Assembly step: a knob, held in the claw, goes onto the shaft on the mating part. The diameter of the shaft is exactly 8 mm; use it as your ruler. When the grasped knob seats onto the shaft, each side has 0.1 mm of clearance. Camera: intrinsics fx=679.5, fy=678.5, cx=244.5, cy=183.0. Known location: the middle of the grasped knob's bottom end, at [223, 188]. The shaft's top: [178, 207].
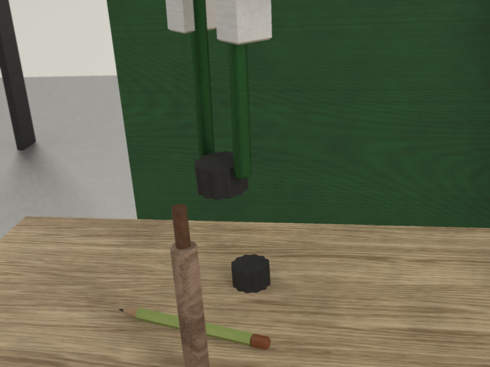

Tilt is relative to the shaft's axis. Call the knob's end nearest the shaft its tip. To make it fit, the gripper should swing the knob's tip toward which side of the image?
Left
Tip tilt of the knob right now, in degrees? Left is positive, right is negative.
-2°
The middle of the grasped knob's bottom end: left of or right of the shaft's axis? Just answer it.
right
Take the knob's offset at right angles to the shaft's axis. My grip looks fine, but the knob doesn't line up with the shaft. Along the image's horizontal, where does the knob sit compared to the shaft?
To the right of it.
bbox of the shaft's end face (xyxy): [171, 203, 186, 210]
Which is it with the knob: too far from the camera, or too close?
Too far from the camera, 16.8 mm.
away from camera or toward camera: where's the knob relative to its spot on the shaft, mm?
away from camera, 16.8 mm
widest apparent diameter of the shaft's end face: 15 px
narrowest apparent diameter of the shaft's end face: 6 px
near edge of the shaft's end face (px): [179, 210]
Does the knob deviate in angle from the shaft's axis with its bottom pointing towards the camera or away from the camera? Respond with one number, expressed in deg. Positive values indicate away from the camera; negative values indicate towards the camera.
+1
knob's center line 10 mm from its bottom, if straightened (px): [221, 171]
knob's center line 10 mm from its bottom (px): [221, 171]
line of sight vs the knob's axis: 66°
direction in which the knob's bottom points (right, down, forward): [0.10, 0.91, 0.40]
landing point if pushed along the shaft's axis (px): [223, 189]
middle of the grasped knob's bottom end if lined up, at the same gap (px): [178, 205]
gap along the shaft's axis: 0.7 mm
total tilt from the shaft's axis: 2°
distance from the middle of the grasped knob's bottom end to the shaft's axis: 29.6 mm
